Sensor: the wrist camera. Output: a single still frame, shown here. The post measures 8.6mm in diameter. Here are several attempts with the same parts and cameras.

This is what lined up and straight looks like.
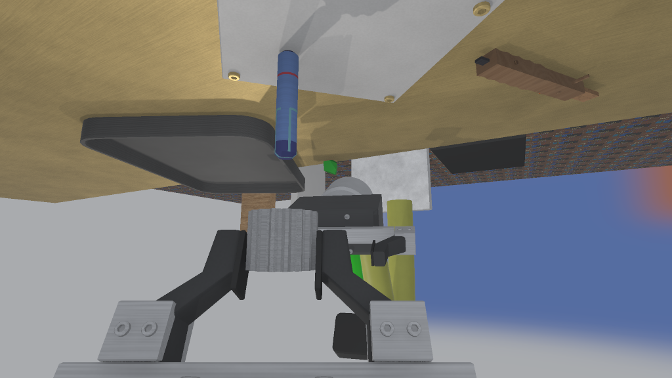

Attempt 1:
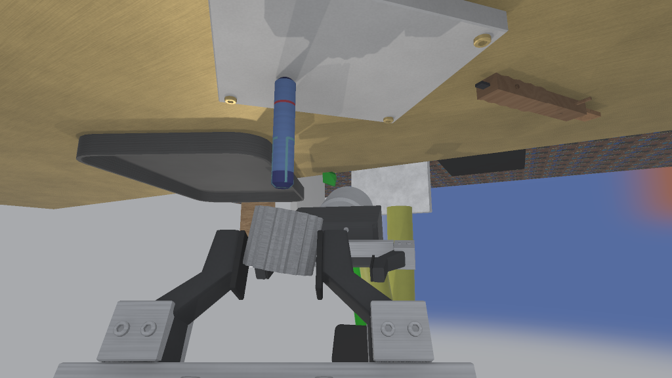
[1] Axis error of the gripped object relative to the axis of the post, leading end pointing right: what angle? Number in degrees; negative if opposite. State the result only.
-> 10
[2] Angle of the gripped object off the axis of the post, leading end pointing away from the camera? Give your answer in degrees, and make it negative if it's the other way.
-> -2
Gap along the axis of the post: 9.7 mm

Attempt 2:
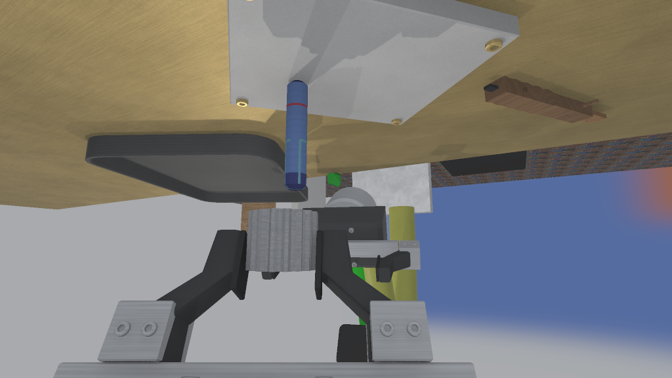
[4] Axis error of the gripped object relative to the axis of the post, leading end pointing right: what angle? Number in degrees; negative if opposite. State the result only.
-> 0
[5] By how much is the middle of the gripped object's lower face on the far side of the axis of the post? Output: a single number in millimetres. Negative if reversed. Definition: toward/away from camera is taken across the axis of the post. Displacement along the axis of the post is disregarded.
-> -1.3
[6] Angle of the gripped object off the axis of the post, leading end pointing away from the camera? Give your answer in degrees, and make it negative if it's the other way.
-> 0
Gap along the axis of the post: 9.2 mm
